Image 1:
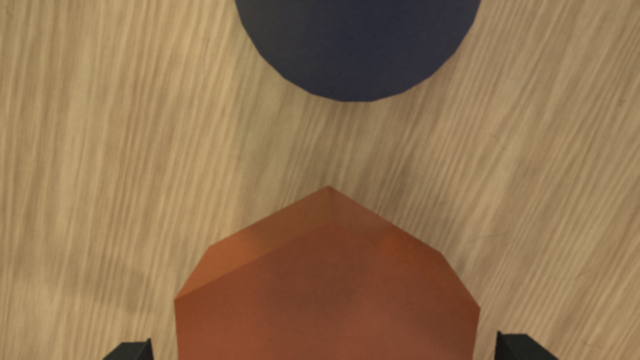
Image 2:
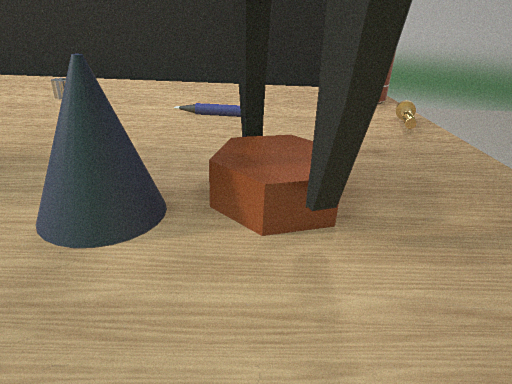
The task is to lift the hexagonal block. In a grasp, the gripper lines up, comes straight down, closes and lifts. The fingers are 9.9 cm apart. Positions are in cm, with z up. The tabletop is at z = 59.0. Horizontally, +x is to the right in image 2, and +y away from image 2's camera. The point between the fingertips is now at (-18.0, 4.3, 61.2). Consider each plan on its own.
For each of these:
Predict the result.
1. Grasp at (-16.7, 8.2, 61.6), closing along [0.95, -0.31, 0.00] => It slips out as the fingers close.
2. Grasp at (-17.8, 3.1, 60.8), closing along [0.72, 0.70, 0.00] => It's held firmly, and lifts cleanly.
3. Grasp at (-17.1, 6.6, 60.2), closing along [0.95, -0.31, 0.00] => It's held firmly, and lifts cleanly.
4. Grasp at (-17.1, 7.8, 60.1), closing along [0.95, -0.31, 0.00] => It slips out as the fingers close.
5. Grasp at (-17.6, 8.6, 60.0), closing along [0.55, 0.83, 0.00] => A finger hits the hexagonal block on the way in.
